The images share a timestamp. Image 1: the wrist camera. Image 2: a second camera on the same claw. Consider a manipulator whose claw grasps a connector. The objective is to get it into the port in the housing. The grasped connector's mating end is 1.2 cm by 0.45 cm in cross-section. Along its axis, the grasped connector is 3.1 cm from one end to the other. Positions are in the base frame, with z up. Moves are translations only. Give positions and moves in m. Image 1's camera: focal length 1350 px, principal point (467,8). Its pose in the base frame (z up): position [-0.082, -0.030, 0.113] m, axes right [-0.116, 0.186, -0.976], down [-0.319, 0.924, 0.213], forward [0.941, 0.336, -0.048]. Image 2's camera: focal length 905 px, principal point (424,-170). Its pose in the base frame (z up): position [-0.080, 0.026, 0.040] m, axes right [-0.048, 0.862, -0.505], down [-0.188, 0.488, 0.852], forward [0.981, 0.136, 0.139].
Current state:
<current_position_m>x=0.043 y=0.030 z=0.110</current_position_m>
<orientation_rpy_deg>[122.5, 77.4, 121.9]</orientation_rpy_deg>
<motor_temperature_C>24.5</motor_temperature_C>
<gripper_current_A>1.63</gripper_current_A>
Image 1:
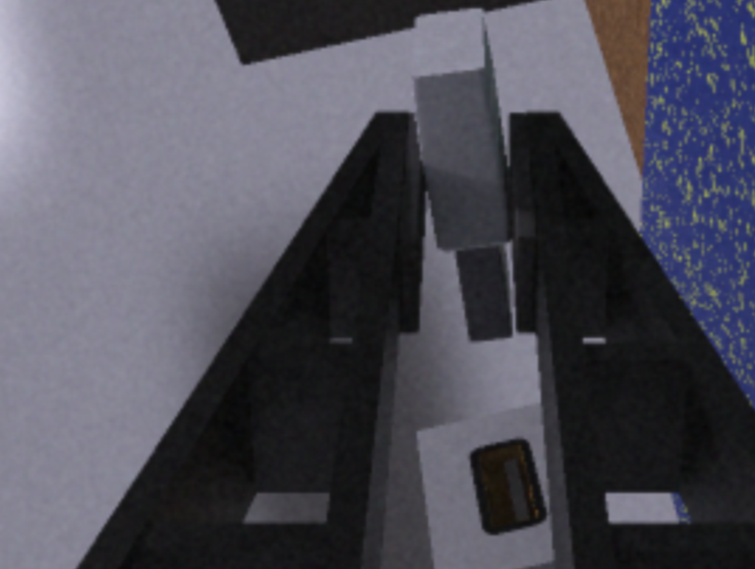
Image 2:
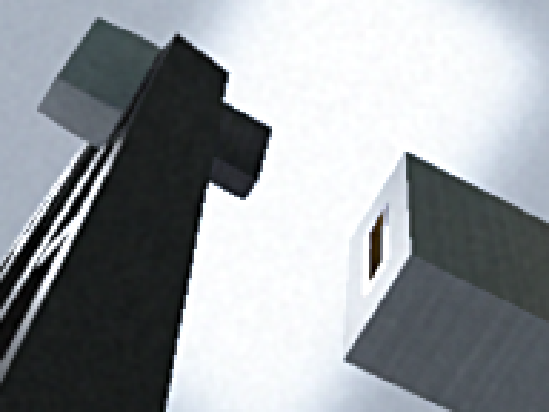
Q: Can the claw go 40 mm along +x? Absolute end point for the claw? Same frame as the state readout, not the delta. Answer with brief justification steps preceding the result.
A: Now at x=0.043 y=0.030 z=0.110
Move by x=0.040 y=0.000 z=0.000
x: 0.043 + 0.040 = 0.083
y: 0.030 + 0.000 = 0.030
z: 0.110 + 0.000 = 0.110
Answer: x=0.083 y=0.030 z=0.110
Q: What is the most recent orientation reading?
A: [122.5, 77.4, 121.9]
